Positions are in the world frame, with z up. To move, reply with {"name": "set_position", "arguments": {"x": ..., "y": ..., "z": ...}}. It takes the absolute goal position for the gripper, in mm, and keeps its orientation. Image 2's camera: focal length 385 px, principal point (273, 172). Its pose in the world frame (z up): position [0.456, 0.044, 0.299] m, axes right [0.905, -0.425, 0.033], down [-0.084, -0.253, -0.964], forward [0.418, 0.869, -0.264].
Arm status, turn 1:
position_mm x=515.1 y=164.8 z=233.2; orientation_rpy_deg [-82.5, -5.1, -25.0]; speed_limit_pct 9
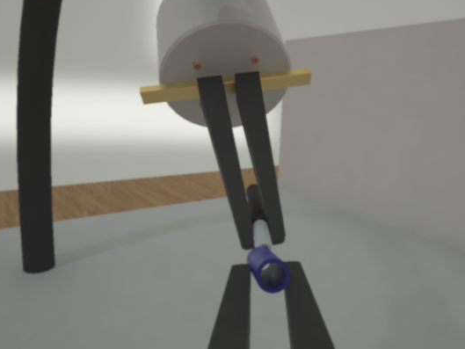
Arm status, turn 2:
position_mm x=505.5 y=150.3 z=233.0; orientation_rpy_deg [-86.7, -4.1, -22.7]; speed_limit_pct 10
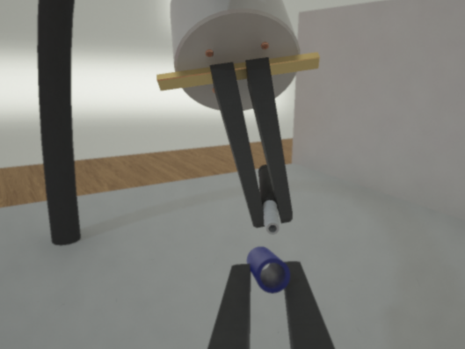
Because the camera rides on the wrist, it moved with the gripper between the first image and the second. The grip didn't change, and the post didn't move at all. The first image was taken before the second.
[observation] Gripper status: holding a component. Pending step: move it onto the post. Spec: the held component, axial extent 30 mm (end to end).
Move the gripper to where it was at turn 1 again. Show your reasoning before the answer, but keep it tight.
Now at x=505.5 y=150.3 z=233.0
Move by x=9.6 y=14.5 z=0.2
x: 505.5 + 9.6 = 515.1
y: 150.3 + 14.5 = 164.8
z: 233.0 + 0.2 = 233.2
=> {"name": "set_position", "arguments": {"x": 515.1, "y": 164.8, "z": 233.2}}
